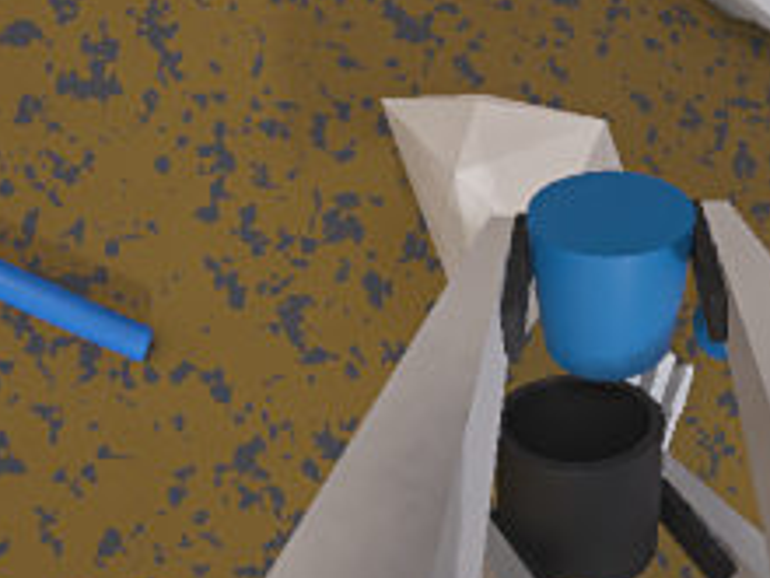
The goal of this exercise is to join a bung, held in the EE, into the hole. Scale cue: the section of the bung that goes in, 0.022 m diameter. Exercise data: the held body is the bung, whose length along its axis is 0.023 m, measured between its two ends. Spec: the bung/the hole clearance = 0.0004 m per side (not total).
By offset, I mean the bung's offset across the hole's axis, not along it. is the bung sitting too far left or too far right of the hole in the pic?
too far right
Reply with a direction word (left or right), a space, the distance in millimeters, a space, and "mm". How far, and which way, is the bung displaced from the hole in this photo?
right 4.5 mm
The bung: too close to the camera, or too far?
Too far
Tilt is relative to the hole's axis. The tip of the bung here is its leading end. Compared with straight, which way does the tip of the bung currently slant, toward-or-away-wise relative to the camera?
Away from the camera
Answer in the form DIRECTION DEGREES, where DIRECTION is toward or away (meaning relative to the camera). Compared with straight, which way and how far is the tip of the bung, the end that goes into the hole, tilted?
away 9
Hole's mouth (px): (578, 418)
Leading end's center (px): (607, 339)
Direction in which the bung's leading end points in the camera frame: [0.04, 0.91, 0.42]
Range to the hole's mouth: 13.7 cm
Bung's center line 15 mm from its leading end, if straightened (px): (608, 248)
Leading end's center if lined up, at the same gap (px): (578, 346)
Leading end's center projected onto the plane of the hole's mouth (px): (606, 410)
